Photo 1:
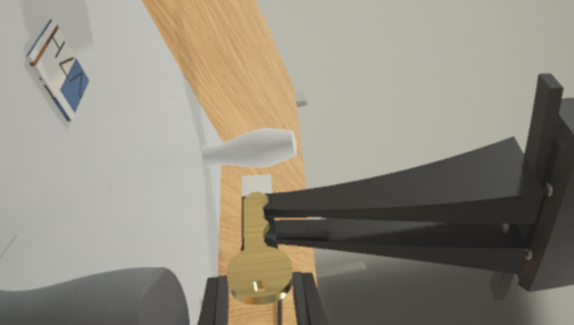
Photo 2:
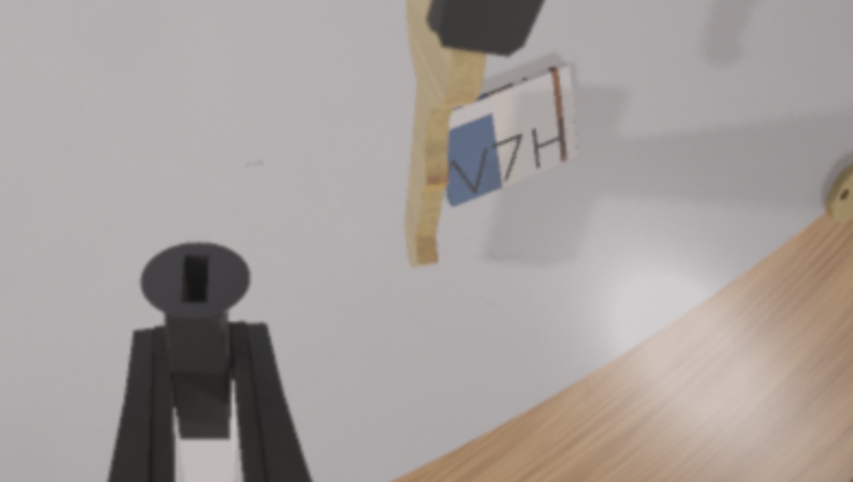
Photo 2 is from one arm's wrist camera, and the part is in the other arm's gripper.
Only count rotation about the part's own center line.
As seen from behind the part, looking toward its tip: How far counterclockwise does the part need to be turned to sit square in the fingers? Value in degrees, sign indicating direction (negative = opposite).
-5
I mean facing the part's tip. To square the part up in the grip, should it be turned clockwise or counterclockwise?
counterclockwise
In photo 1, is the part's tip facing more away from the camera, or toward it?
away
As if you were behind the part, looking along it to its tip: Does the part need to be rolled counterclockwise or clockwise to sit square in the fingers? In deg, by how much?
clockwise, 5 degrees
